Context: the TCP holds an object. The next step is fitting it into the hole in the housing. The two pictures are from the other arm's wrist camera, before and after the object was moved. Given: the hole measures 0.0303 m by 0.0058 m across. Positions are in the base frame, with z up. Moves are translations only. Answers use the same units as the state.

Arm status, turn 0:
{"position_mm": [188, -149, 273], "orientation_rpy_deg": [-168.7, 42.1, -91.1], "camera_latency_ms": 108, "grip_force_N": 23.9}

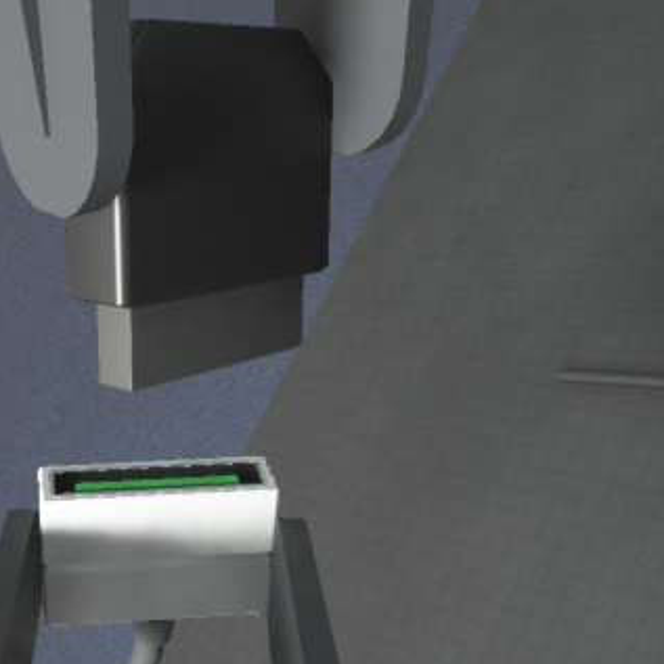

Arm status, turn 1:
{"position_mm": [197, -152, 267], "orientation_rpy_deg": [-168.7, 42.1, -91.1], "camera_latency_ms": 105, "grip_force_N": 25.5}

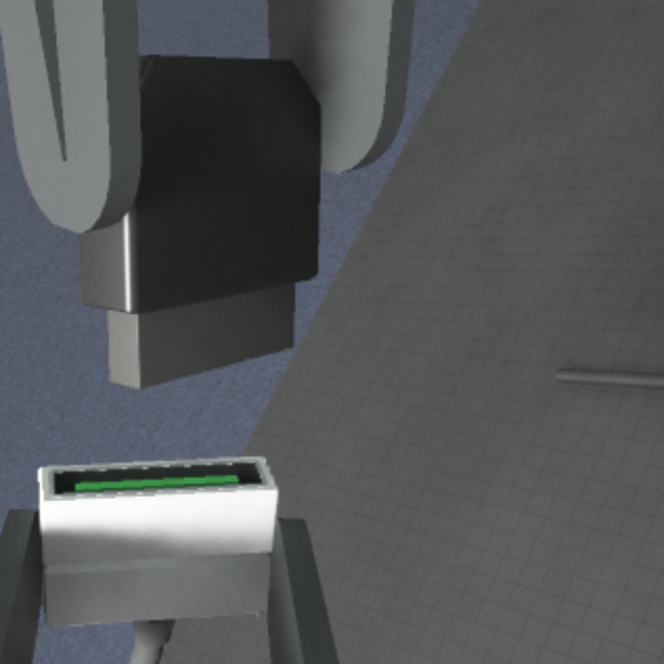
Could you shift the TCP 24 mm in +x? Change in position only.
[24, 0, 0]
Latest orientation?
[-168.7, 42.1, -91.1]
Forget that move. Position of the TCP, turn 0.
[188, -149, 273]
